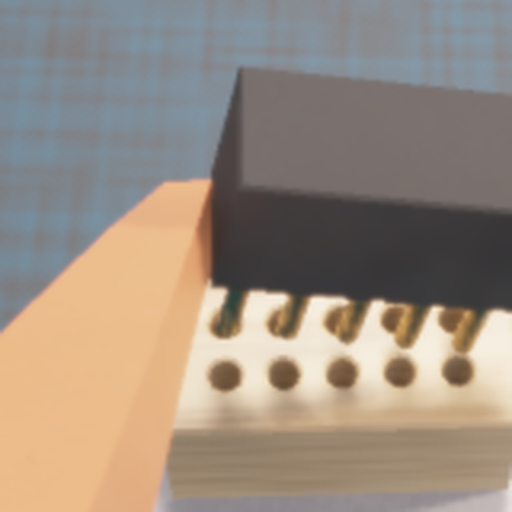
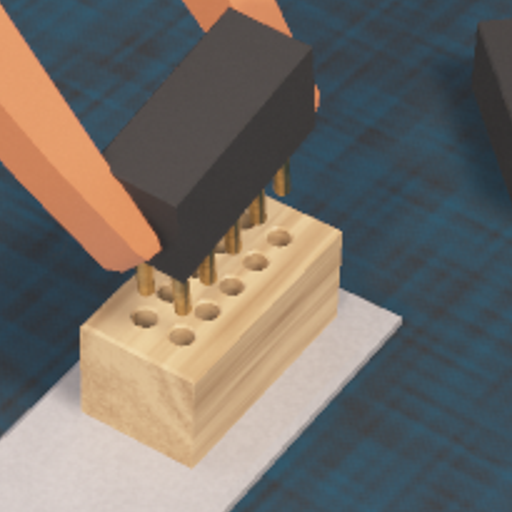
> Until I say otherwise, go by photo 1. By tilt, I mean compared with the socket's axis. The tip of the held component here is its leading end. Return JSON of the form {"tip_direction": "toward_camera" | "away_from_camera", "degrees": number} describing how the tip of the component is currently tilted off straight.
{"tip_direction": "toward_camera", "degrees": 3}

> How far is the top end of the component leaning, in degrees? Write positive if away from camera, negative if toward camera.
+3°

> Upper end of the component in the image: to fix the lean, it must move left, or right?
left

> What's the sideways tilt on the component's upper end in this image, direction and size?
Right, 11°
